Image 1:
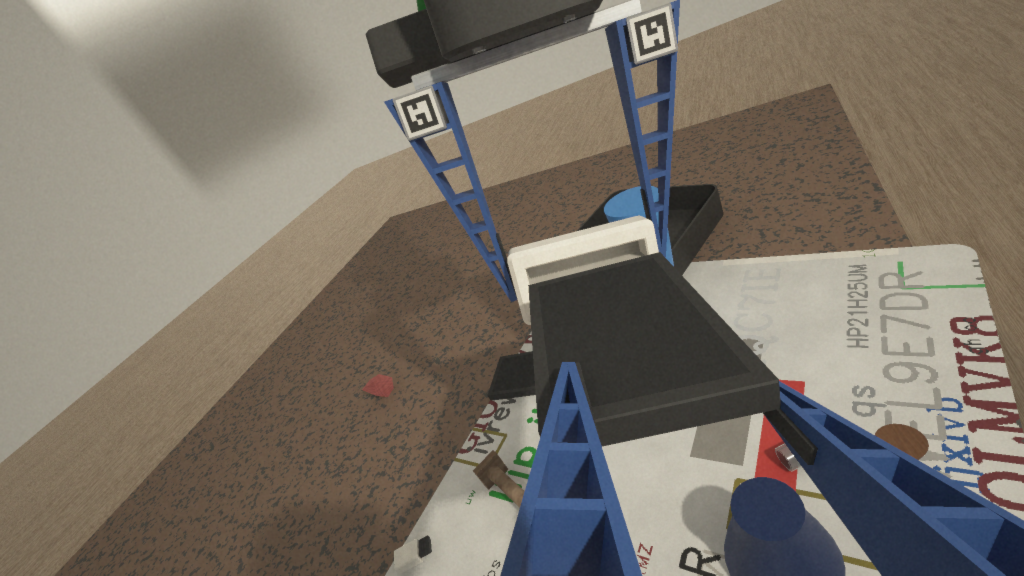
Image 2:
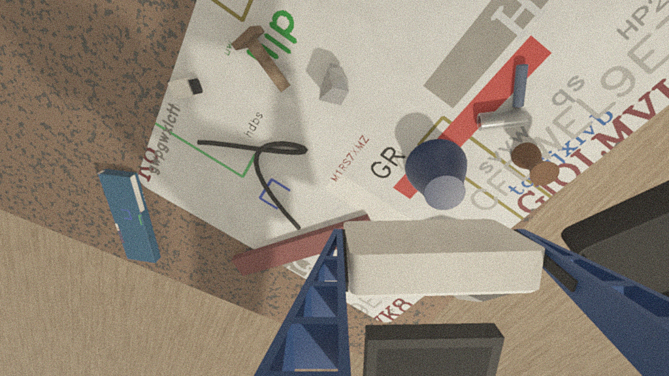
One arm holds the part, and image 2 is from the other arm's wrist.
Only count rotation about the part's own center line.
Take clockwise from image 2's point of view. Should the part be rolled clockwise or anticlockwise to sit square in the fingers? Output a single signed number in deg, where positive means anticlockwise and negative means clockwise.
16
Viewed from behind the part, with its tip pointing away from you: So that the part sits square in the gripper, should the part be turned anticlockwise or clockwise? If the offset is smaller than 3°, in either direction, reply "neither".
Clockwise
